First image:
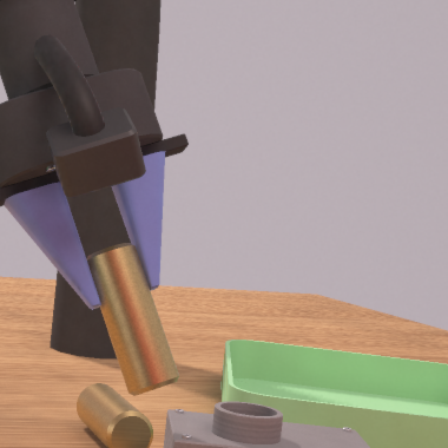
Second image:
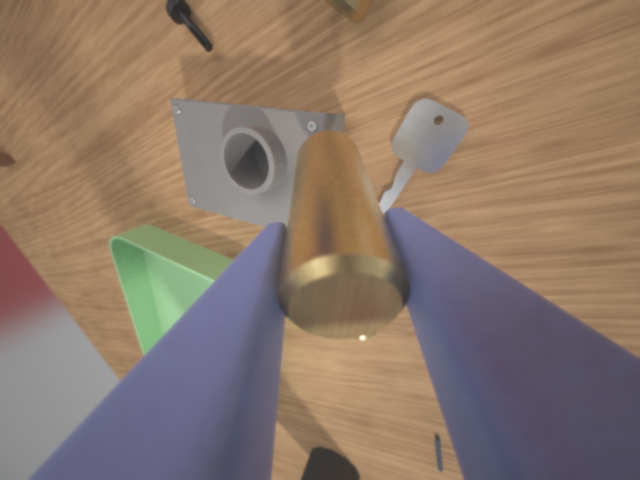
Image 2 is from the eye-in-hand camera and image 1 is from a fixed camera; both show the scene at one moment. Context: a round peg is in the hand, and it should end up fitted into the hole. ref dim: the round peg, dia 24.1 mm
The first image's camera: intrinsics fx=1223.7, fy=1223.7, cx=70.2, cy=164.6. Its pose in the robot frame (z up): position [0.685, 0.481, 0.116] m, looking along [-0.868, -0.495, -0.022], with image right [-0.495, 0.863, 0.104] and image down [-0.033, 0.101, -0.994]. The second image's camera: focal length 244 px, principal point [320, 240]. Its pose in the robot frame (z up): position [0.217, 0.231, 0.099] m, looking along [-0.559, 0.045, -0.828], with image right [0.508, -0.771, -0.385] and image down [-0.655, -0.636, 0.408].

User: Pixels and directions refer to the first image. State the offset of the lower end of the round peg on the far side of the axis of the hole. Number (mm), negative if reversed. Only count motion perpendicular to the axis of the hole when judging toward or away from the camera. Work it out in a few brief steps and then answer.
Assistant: The first image: leading end at [155, 389], hole at [248, 409]
The second image: leading end at [327, 161], hole at [245, 162]
Let g be the gap along the axis, d the offset away from the first image's camera, and s the offset to the right in the first image
s ≈ -42.5 mm
In the first image it looks 3.2 mm out along the axis: 0.98 g + 0.2 d + 0.01 s = 3.2
In the second image it looks 6.3 mm across the axis (down is positive): 0.91 d - 0.41 s = 6.3
Solving: g = 6.2 mm, d = -12.2 mm
Answer: -12.2

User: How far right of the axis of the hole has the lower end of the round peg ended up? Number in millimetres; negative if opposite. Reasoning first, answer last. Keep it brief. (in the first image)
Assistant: Leading end at [155, 389], hole at [248, 409]
Gap along the axis ≈ 6.1 mm
Pushed straight in, it lands at [154, 402]
Its miss has a component of 94.9 px left
Scale that way ≈ 2.23 px/mm
Offset = 94.9 / 2.23 = 42.6 mm
Answer: -42.6

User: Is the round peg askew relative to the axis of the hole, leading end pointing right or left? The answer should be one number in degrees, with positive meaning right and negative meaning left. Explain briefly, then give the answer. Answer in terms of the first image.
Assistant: Leading end at [155, 389]
50 mm back along its center line: [119, 283]
If it were straight, that would be at [167, 278]
The difference has a component of 47.7 px left
At about 2.21 px/mm, that's 47.7 / 2.21 = 21.6 mm
Its tail end leans asin(21.6 / 50) = 26° that way, so its leading end points right
Answer: 26

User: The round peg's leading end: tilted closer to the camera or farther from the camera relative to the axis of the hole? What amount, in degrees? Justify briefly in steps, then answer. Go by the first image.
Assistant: If it were straight, the round peg would be seen about 79° from end-on
It's seen about 90° from end-on
Its tail end leans 90 - 79 = 11° farther from the camera, so its leading end points closer to the camera
Answer: closer, 11 deg
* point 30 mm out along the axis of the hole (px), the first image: [255, 343]
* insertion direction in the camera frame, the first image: [-0.10, 0.99, 0.02]
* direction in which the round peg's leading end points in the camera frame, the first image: [0.31, 0.93, -0.20]
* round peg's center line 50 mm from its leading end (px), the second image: [337, 249]
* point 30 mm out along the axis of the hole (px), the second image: [194, 174]
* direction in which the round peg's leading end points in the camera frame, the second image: [-0.02, -0.65, 0.76]
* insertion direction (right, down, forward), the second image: [0.38, -0.41, 0.83]
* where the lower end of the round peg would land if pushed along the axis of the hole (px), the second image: [333, 159]

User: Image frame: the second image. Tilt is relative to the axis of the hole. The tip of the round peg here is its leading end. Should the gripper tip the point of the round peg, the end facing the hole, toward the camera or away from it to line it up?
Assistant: Toward the camera

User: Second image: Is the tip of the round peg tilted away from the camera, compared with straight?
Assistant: Yes
